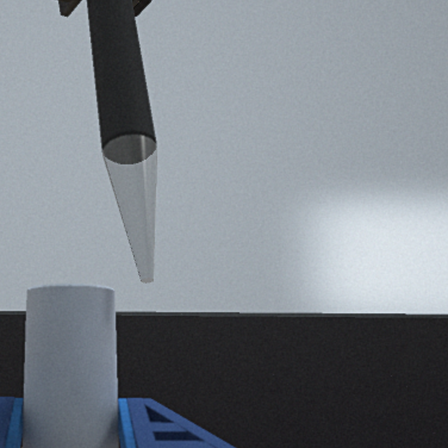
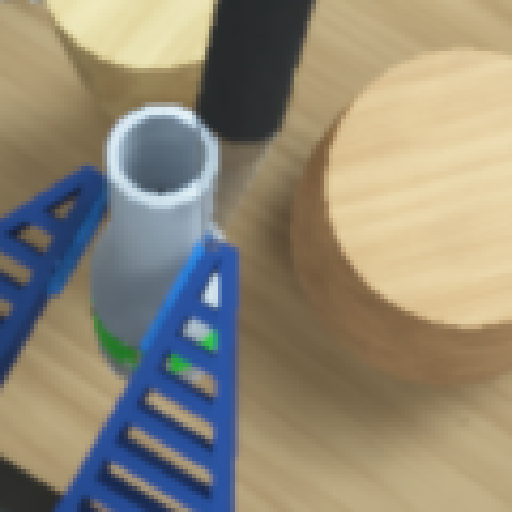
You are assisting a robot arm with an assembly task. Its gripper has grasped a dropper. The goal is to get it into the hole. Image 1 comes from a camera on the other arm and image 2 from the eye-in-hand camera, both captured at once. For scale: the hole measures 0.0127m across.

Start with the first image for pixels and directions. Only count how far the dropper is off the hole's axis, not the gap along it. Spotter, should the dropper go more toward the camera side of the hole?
No
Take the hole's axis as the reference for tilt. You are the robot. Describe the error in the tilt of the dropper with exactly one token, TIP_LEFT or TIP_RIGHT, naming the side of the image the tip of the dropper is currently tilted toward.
TIP_RIGHT
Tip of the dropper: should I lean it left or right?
Left.
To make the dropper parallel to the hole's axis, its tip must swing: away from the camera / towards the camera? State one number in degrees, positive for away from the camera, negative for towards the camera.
16
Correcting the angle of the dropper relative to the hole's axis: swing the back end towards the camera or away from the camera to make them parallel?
towards
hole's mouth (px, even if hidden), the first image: [70, 289]
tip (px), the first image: [147, 280]
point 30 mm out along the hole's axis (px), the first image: [71, 134]
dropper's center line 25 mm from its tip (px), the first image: [130, 158]
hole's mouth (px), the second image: [162, 154]
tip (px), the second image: [208, 245]
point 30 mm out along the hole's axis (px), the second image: [163, 47]
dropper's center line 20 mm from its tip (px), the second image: [230, 150]
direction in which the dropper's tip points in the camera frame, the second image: [-0.17, 0.67, 0.73]
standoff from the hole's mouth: 0 mm
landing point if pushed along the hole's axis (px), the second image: [208, 246]
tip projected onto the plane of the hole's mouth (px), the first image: [147, 283]
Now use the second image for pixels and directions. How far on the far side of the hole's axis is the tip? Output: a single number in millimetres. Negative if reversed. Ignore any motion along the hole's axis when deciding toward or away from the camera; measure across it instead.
-14
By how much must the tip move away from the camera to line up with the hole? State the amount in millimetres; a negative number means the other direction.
14
